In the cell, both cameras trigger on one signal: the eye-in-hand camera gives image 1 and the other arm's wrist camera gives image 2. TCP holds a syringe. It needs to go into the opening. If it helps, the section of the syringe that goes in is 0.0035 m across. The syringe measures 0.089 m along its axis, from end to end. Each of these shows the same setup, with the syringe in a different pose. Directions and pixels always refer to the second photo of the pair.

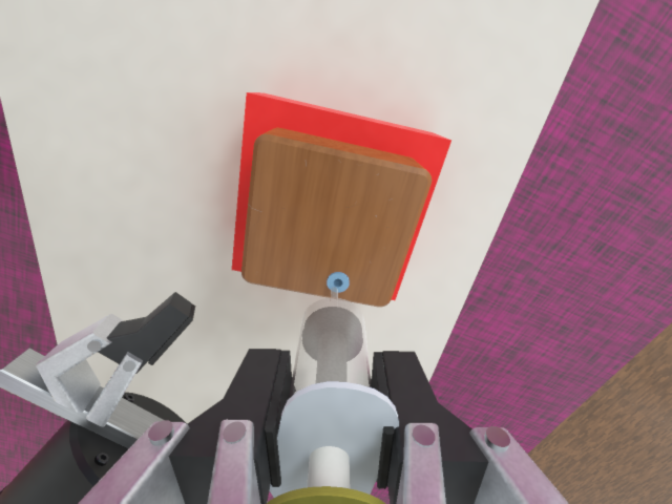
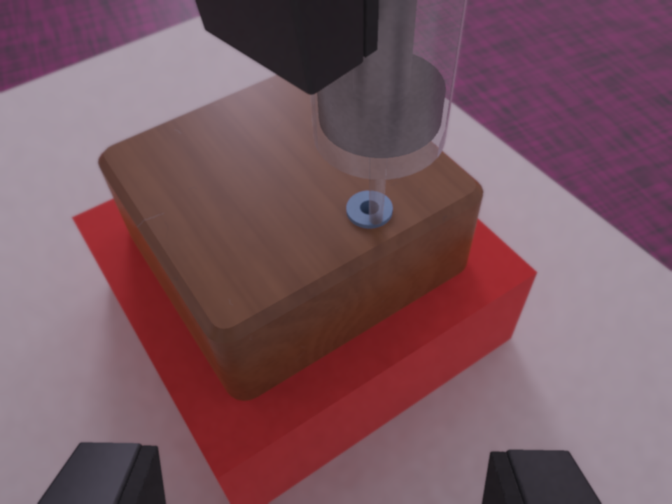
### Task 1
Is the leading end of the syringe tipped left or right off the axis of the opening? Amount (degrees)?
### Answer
0 degrees
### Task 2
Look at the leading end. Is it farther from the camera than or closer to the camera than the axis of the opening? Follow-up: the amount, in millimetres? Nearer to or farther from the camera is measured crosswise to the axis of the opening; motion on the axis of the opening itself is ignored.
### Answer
3.5 mm closer
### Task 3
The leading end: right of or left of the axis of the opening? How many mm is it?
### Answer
1.4 mm right
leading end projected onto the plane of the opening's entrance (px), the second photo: [375, 220]
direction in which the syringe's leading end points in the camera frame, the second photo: [0.03, 0.60, 0.80]

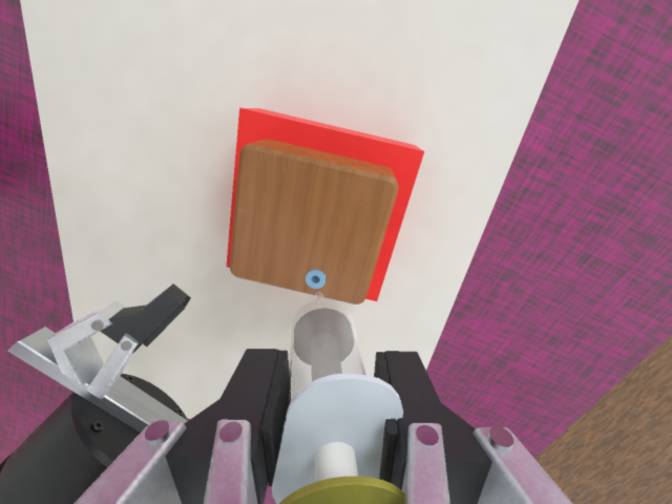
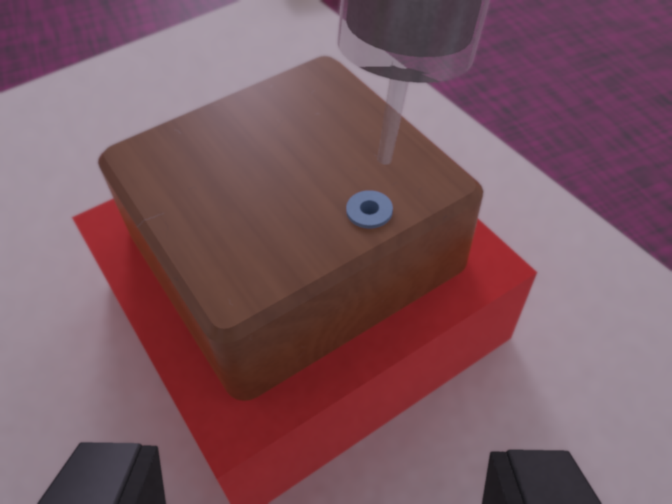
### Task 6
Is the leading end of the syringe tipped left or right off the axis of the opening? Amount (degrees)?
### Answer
6 degrees left
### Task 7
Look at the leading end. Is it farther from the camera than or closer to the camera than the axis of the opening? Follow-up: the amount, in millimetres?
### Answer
2.1 mm farther
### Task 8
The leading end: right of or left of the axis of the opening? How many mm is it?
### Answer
2.7 mm right
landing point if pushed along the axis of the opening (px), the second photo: [382, 200]
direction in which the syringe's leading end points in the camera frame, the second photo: [-0.09, 0.70, 0.71]

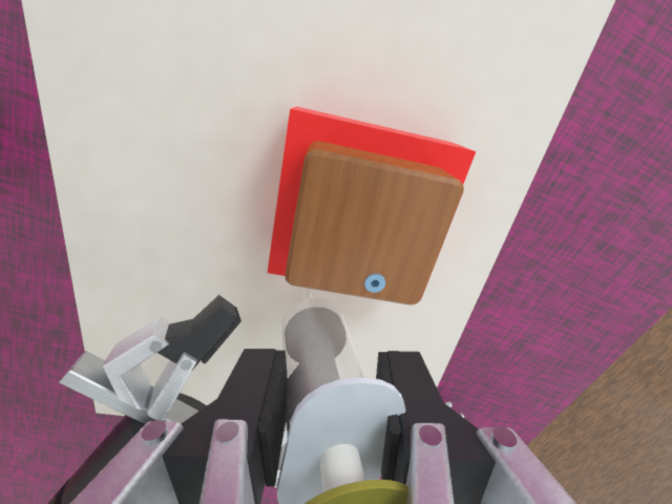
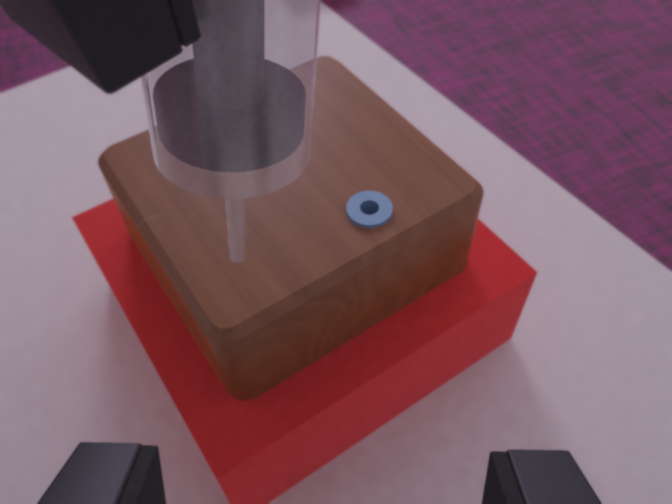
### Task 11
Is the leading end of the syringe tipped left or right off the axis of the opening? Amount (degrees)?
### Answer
7 degrees left
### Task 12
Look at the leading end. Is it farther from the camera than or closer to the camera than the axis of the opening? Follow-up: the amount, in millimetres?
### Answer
18.2 mm closer
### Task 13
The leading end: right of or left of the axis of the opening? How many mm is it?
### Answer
26.4 mm left
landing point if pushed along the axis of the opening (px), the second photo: [245, 289]
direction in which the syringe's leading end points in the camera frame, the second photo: [-0.08, 0.69, 0.72]

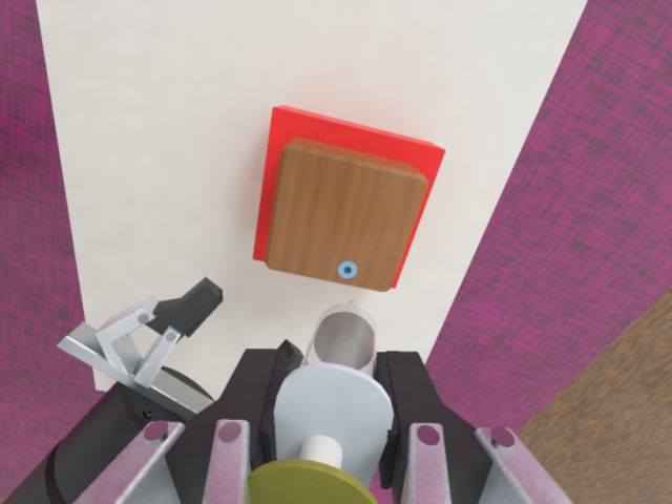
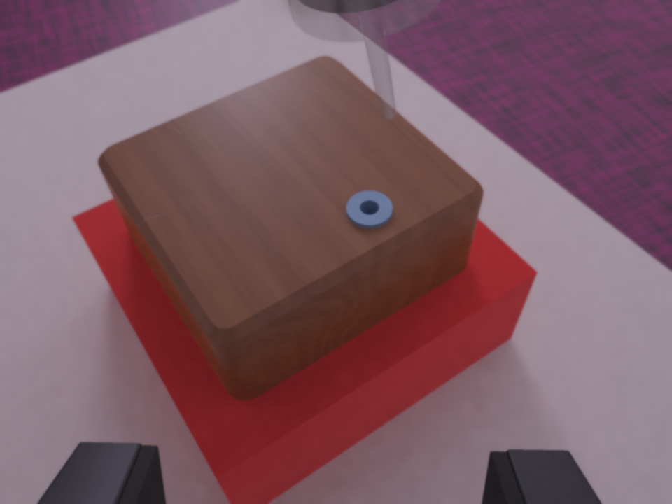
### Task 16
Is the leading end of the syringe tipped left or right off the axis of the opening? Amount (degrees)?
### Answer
10 degrees right
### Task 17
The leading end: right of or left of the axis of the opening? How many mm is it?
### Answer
2.9 mm right
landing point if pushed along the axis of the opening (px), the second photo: [383, 207]
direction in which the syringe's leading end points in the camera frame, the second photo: [0.21, 0.58, 0.79]
